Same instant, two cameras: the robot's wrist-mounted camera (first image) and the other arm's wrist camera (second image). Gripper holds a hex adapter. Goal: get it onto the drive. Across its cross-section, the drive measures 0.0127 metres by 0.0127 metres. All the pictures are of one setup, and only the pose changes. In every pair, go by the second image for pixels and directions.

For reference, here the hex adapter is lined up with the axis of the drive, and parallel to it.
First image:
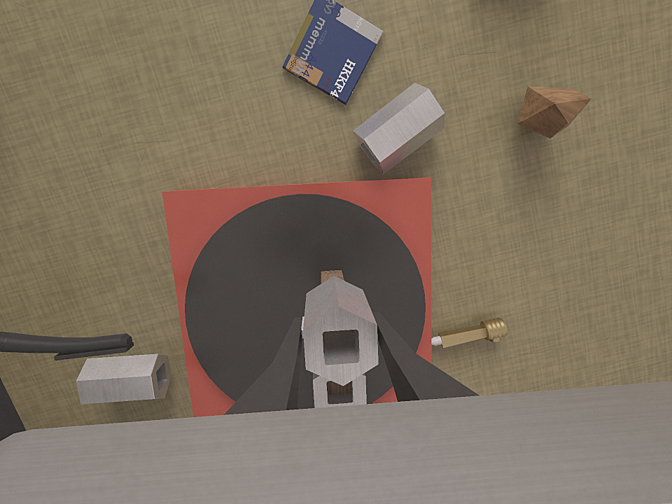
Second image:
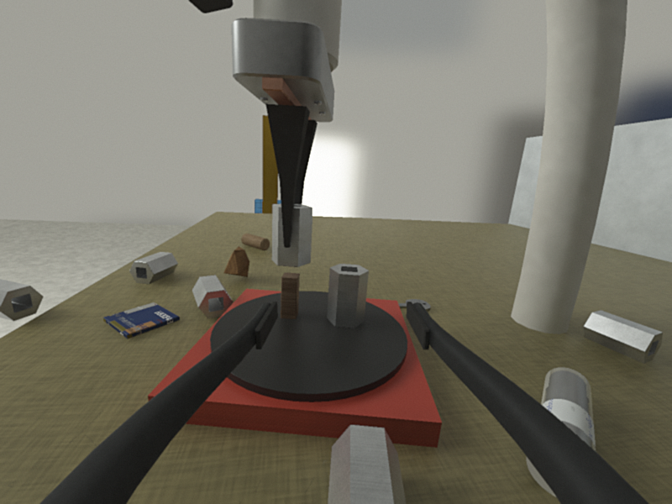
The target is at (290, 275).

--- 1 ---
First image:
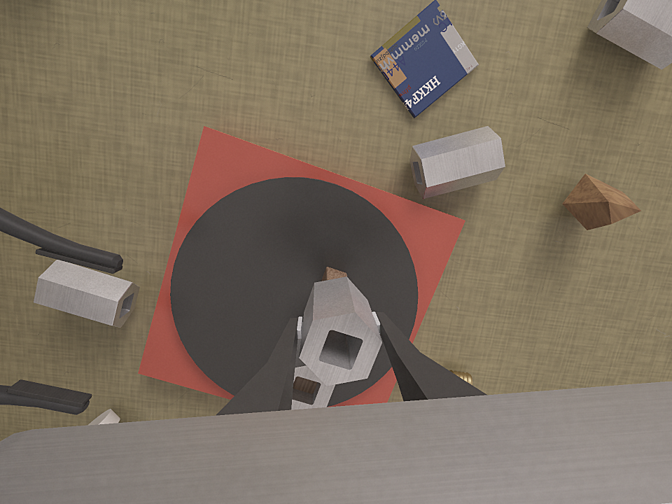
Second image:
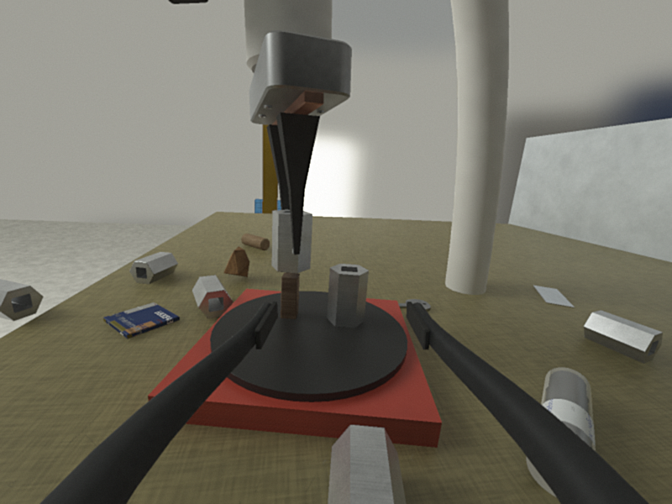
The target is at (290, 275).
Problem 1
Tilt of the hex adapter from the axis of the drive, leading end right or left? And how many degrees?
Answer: 0°
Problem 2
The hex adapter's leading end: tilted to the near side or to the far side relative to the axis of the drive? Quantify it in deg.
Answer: 0°
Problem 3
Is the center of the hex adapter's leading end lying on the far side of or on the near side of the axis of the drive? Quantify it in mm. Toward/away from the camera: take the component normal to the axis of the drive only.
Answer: 0.0 mm
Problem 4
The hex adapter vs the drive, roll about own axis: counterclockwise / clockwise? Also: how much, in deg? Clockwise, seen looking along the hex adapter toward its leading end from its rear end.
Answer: 0°

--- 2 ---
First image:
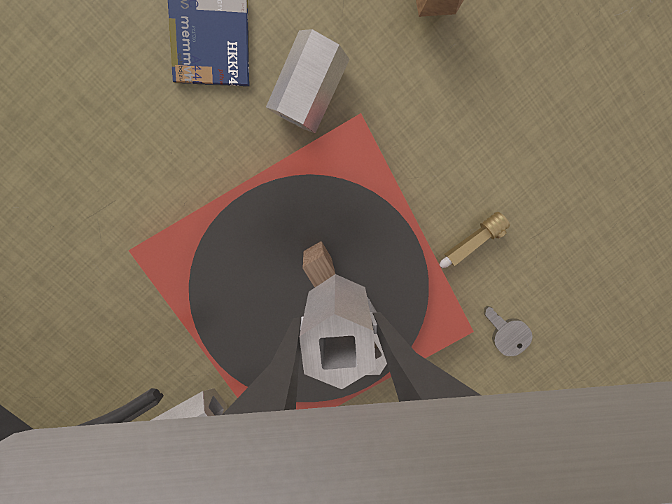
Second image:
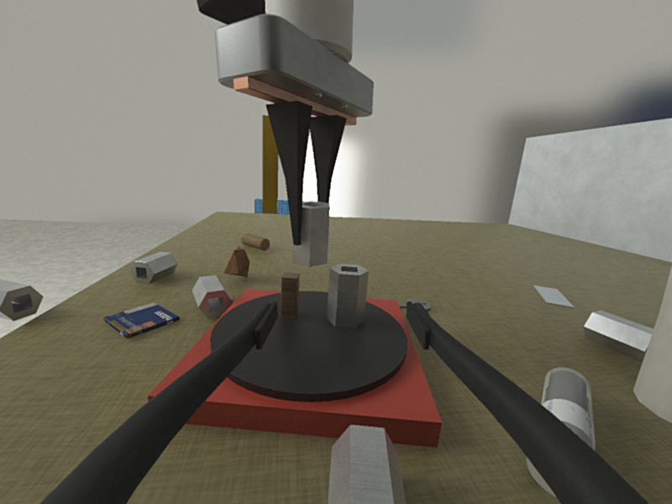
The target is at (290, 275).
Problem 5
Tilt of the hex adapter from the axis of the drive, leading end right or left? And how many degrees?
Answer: Right, 1°
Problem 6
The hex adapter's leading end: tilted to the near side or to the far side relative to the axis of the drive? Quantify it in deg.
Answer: Far side, 5°
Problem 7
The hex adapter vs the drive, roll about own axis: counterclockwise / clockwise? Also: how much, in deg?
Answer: Clockwise, 24°

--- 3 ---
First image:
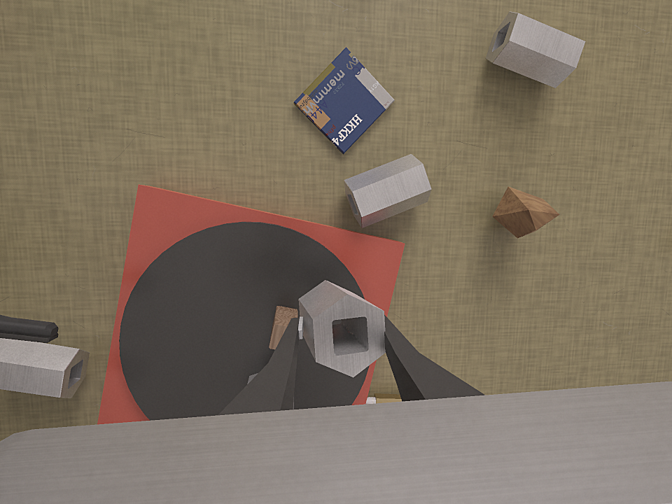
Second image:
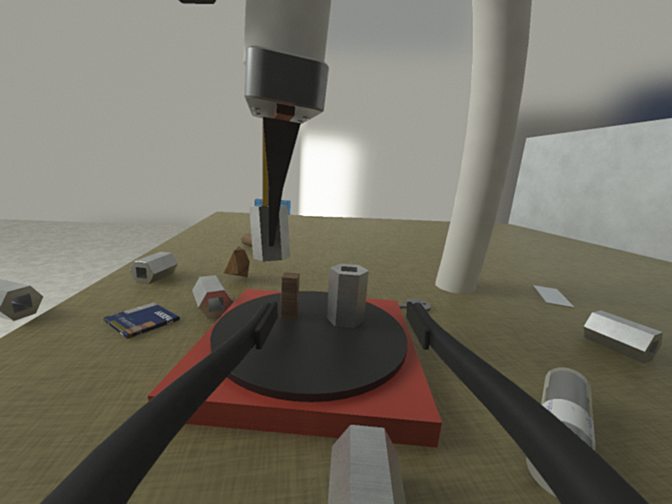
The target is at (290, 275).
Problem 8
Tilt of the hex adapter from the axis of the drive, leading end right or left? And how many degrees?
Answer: Right, 5°
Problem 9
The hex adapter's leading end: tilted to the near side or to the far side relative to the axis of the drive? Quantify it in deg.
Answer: Near side, 6°
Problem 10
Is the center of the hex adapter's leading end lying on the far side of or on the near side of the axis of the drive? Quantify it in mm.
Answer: Far side, 21.0 mm
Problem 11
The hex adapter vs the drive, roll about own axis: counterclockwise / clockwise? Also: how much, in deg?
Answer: Counterclockwise, 16°
